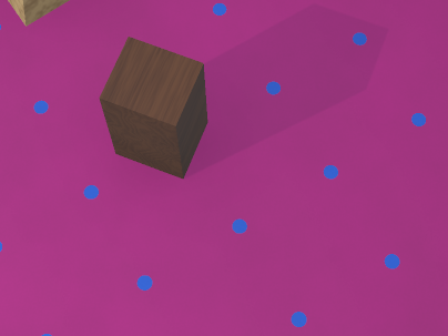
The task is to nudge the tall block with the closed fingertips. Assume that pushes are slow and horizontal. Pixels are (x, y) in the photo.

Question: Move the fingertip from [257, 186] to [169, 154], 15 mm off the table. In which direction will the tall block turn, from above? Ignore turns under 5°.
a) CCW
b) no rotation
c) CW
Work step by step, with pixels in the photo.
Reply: In the photo, it goes mostly left.
The center of mass is at [157, 111]. Projected to the push's height, it's at [159, 125].
The push's line passes below the center of mass.
Pushing left, below the center of mass, turns it clockwise.
Answer: c
